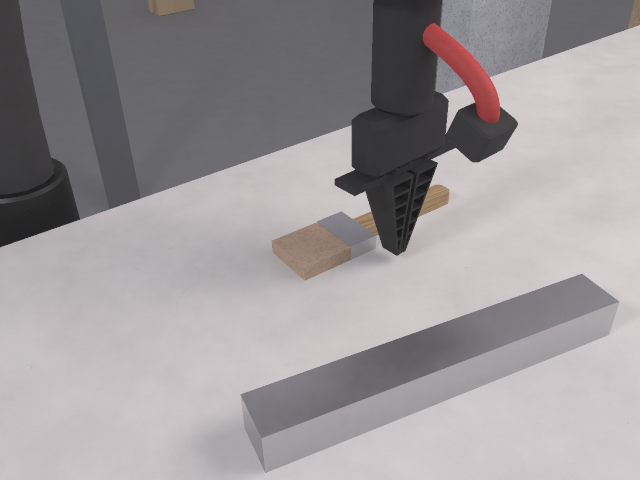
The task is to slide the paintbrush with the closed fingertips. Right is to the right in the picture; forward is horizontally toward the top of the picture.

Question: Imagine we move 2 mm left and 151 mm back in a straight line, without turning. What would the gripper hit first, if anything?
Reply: The steel bar
